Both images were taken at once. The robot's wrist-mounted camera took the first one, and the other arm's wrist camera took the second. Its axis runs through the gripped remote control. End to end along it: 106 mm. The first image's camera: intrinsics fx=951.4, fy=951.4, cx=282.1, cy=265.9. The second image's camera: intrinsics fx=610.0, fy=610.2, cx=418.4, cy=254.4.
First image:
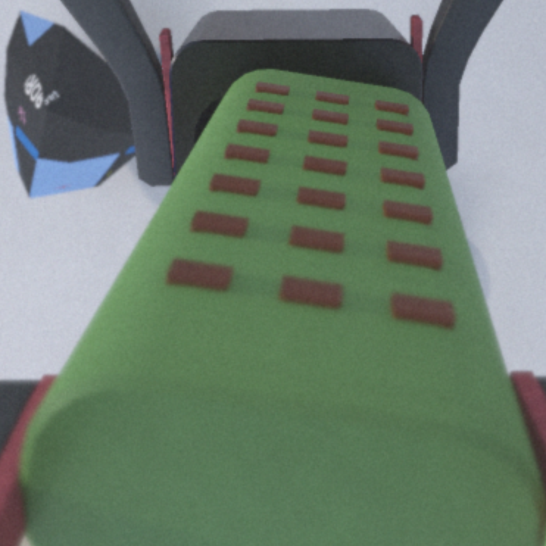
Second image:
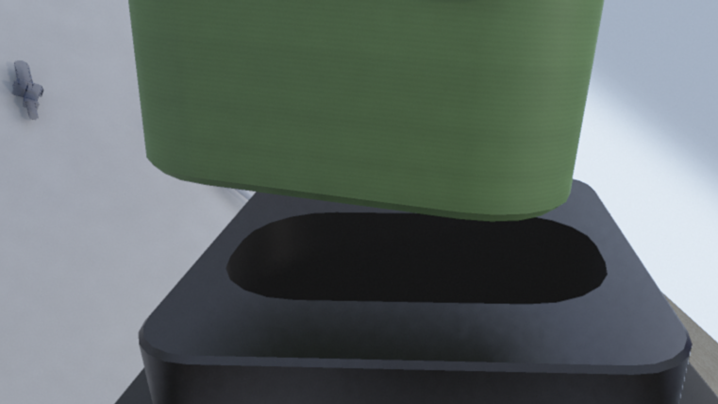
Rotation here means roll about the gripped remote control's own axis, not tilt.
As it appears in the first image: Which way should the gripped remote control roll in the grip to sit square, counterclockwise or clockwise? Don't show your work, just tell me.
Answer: Counterclockwise

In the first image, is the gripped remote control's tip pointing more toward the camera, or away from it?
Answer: Away

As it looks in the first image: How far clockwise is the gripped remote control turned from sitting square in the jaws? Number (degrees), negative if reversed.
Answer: 8.6

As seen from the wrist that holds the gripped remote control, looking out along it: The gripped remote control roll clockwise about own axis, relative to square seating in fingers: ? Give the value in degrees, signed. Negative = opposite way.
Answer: 8.6

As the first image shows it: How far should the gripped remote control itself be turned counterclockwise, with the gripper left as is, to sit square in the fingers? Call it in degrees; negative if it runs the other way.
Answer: 8.6
